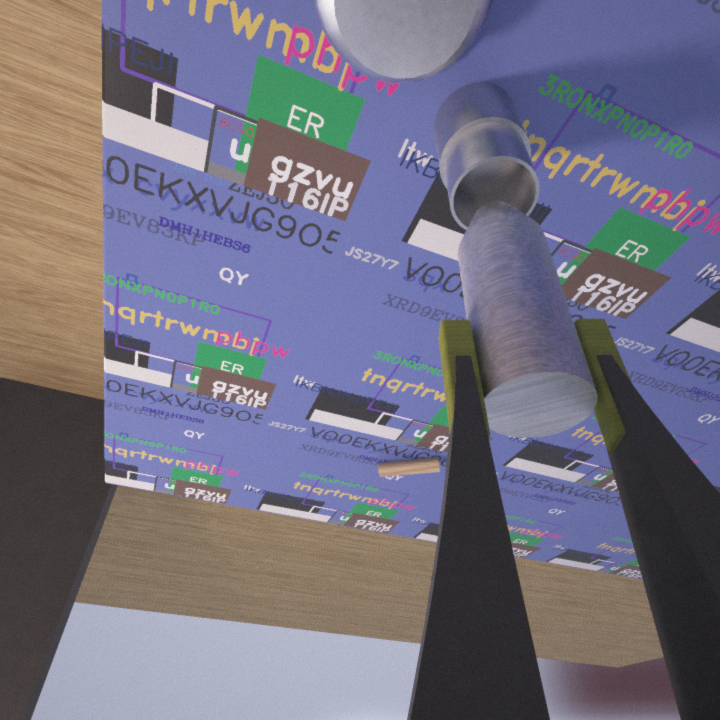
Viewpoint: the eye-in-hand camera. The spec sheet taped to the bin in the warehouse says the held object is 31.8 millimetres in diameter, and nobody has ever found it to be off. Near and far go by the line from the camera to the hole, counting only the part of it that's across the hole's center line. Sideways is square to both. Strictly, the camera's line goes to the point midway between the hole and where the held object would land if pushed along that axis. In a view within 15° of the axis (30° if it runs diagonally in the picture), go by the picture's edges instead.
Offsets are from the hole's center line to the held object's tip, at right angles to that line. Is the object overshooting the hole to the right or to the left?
left
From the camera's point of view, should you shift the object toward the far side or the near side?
The near side
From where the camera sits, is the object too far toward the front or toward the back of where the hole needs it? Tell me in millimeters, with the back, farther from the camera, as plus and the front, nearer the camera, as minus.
+5.0 mm
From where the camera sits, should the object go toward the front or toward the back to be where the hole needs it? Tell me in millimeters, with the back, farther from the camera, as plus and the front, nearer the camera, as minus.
-5.0 mm
